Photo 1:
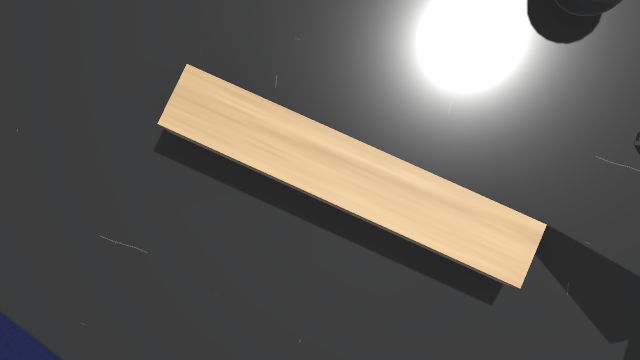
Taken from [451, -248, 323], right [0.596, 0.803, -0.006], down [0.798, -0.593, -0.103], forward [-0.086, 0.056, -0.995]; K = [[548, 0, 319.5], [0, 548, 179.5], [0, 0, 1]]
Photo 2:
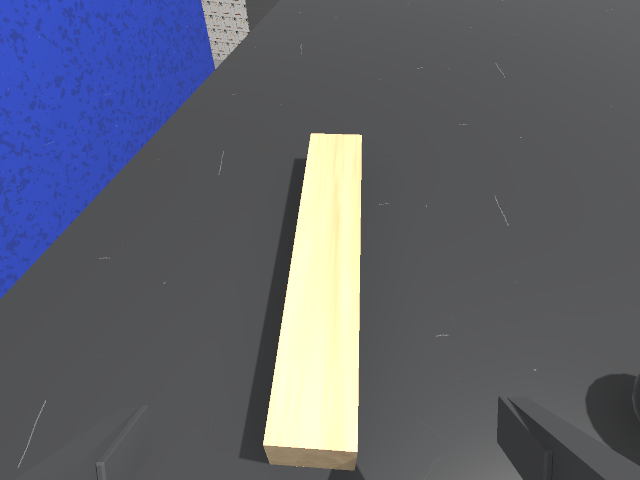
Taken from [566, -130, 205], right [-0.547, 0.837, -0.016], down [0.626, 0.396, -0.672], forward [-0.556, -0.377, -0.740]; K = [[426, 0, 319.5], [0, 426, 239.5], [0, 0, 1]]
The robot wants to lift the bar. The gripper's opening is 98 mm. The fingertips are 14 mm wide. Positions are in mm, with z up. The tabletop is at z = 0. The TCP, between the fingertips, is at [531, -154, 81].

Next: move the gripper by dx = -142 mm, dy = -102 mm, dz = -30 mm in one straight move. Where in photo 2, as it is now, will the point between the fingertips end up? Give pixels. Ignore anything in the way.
[309, 147]

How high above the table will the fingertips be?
51 mm

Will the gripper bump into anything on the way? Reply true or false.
false

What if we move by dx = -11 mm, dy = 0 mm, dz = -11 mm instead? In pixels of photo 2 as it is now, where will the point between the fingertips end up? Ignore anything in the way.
[343, 404]

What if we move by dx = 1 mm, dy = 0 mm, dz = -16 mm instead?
[323, 443]

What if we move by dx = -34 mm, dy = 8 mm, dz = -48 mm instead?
[386, 402]
